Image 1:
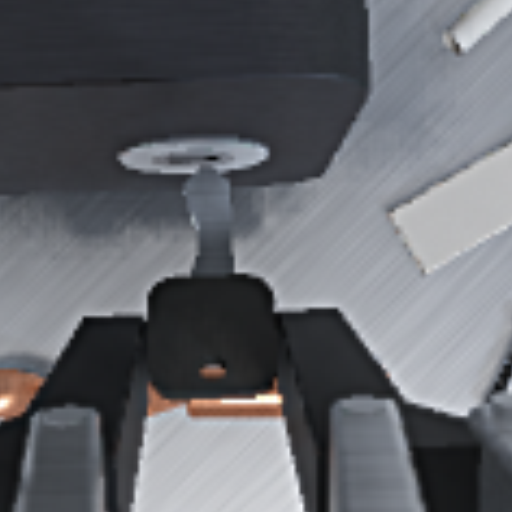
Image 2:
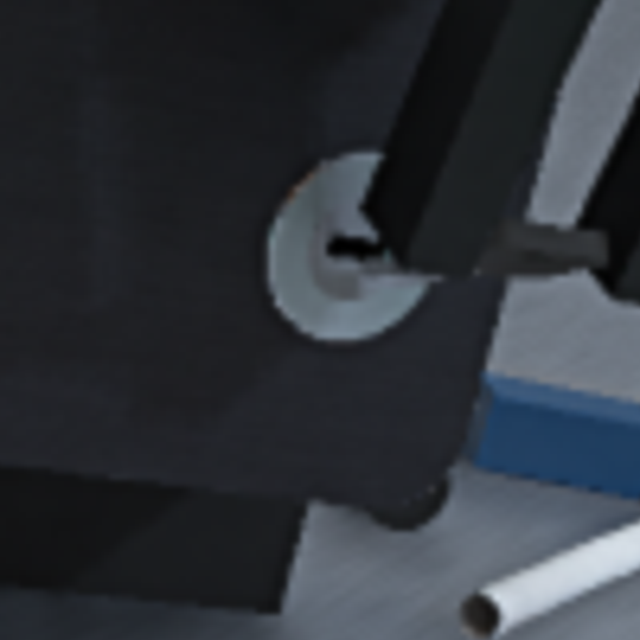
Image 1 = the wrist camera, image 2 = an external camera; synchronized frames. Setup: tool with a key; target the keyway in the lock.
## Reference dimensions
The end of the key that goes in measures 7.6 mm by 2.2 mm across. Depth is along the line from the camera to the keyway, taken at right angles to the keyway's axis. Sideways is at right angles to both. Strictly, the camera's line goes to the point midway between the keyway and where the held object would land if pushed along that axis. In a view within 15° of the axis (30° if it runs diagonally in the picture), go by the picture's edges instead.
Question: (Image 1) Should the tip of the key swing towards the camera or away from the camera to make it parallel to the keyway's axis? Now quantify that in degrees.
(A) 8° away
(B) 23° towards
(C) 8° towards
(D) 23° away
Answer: B
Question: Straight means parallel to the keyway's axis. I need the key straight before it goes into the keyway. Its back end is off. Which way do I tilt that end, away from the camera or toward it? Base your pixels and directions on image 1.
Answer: Away from the camera.
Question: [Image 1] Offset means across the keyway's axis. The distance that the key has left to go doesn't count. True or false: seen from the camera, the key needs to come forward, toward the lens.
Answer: True
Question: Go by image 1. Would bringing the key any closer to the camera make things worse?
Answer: No
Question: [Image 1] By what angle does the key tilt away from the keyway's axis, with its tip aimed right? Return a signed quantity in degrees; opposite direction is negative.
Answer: 0
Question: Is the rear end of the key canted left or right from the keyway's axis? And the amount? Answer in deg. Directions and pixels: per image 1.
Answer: 0°
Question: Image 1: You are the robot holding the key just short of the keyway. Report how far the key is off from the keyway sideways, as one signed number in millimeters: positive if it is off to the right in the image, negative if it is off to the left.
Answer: +2 mm
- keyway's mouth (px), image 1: (193, 159)
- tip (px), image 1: (206, 171)
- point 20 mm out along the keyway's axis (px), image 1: (197, 281)
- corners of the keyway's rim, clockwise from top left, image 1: (167, 158), (219, 156), (219, 160), (168, 162)
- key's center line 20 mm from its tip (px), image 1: (209, 277)
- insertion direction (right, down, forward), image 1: [-0.03, -1.00, 0.05]
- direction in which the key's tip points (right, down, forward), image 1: [-0.02, -0.90, 0.44]
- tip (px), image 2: (369, 277)
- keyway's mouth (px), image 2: (356, 248)
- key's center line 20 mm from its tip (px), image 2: (459, 258)
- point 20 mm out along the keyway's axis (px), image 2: (436, 295)
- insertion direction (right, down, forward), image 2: [-0.44, -0.28, 0.85]
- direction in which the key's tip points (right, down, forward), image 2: [-0.50, 0.11, 0.86]
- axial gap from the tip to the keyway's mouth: 1 mm
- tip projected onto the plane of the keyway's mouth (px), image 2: (364, 273)
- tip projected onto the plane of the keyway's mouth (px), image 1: (205, 162)
